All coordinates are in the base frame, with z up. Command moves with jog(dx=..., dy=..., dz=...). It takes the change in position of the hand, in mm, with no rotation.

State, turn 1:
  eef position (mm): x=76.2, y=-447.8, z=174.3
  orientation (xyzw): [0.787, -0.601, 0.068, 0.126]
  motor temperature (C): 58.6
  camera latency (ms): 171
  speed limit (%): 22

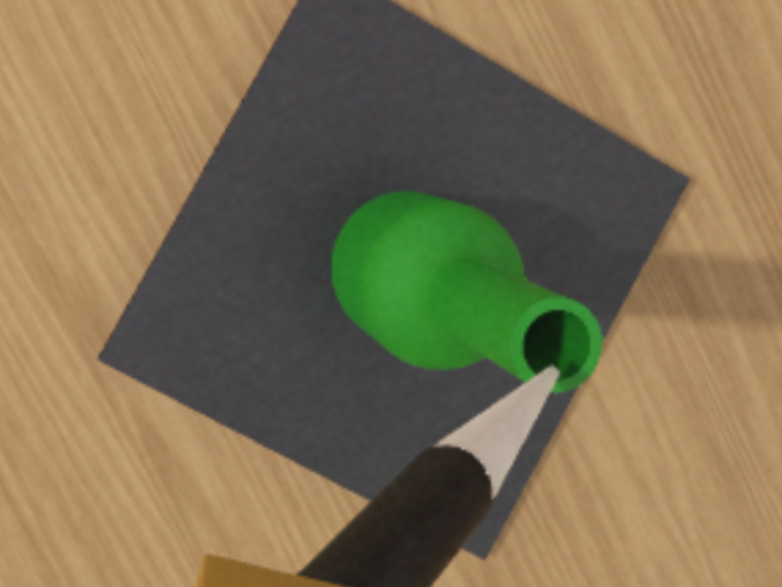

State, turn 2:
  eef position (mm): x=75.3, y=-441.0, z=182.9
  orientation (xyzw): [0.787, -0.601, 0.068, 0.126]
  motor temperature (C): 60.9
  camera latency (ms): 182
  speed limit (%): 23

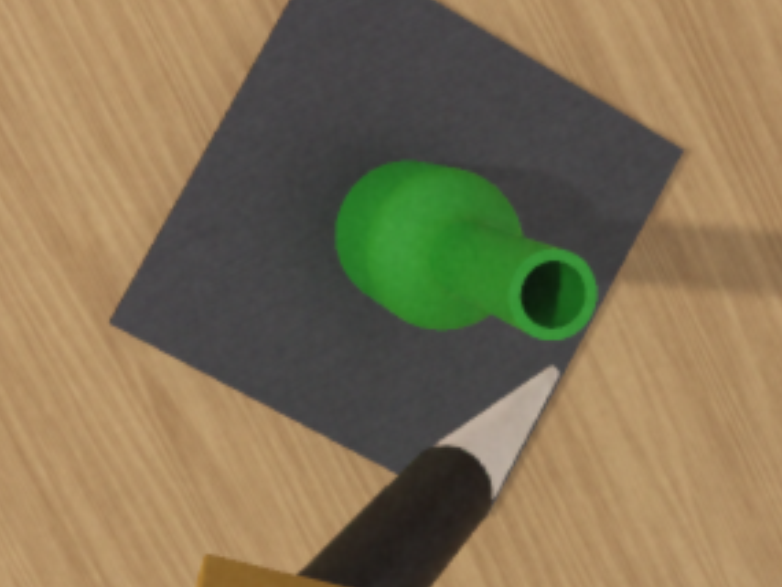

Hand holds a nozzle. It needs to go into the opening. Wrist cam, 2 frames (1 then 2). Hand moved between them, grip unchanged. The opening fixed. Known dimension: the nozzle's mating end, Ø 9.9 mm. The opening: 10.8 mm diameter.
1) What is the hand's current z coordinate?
182.9 mm
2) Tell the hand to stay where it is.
jog(dx=0.0, dy=0.0, dz=0.0)
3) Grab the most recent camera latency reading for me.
182 ms
